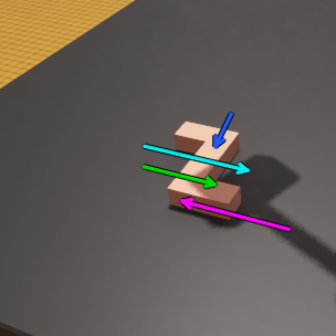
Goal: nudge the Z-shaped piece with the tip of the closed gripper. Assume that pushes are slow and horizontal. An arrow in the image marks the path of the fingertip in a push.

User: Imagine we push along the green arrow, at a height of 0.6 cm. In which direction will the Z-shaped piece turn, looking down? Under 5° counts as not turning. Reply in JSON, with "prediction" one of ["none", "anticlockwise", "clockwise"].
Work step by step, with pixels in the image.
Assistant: The push goes from (143, 166) to (214, 184).
In the image, it goes mostly right.
The center of mass is at (206, 166).
The push's line passes below the center of mass.
Pushing right, below the center of mass, turns it counterclockwise.
Answer: {"prediction": "anticlockwise"}
